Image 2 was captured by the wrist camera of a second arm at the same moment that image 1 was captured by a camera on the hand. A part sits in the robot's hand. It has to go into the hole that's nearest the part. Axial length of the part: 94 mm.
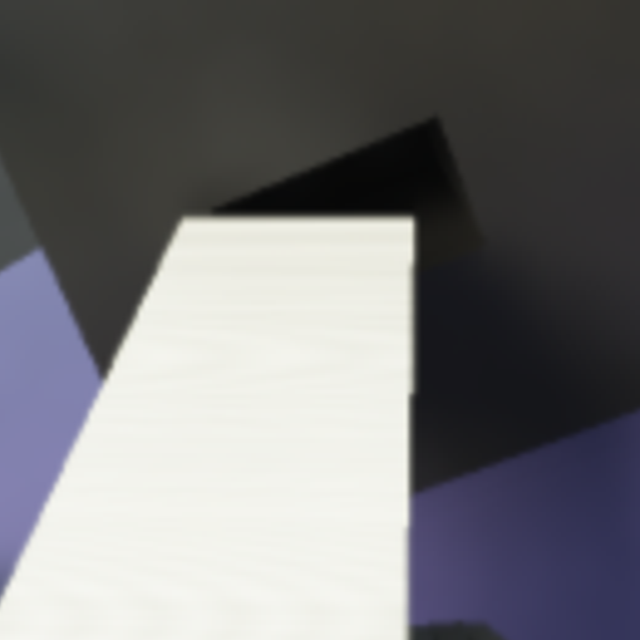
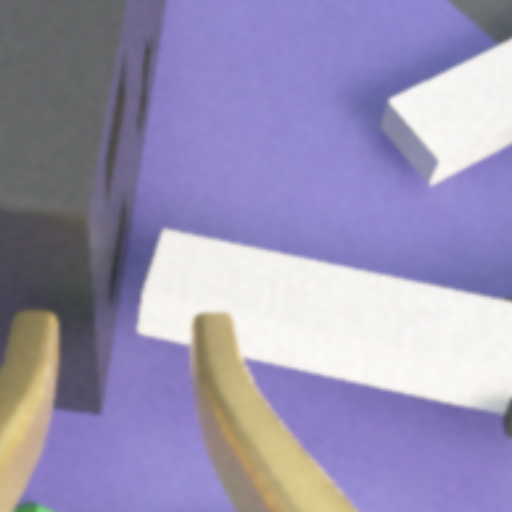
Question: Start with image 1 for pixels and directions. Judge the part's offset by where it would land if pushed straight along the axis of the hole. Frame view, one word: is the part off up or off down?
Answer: down

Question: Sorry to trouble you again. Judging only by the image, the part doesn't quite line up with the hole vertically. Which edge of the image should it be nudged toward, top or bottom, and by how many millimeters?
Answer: Top, 3.2 mm

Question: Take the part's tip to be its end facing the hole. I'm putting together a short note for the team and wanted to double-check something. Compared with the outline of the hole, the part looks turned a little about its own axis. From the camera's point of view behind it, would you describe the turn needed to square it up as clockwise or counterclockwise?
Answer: Counterclockwise

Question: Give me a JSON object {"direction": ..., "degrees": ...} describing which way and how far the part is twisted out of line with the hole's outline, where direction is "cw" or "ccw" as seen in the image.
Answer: {"direction": "cw", "degrees": 21}

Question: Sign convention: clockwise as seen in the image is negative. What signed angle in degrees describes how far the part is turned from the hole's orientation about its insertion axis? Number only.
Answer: -21

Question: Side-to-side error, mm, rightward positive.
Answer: -5.3 mm

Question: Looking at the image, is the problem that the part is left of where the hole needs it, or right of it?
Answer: It's left of it.

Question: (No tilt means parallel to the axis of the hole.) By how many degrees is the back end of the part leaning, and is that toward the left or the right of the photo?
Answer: 5°, toward the left.

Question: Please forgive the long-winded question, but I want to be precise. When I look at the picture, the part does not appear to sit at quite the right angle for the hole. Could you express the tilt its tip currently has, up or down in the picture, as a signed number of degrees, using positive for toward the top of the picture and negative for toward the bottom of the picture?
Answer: +2°
